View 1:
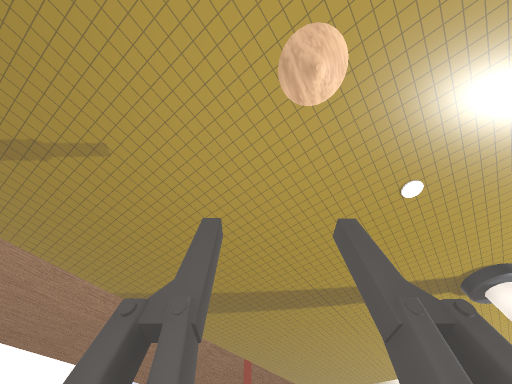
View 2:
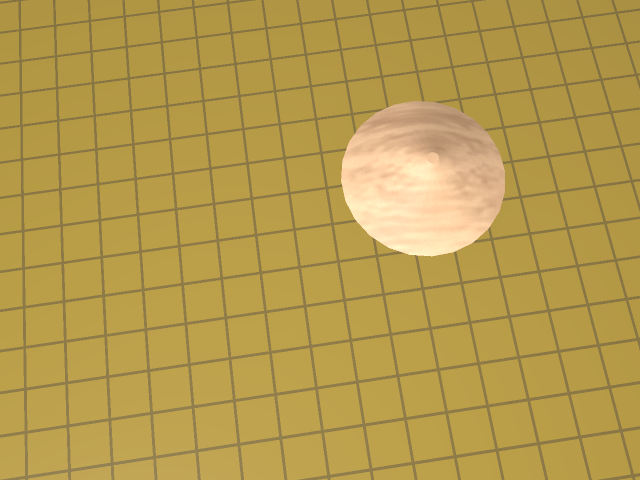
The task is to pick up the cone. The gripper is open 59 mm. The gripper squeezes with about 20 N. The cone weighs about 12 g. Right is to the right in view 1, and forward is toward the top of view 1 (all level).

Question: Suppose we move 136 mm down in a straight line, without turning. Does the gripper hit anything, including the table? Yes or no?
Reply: Yes
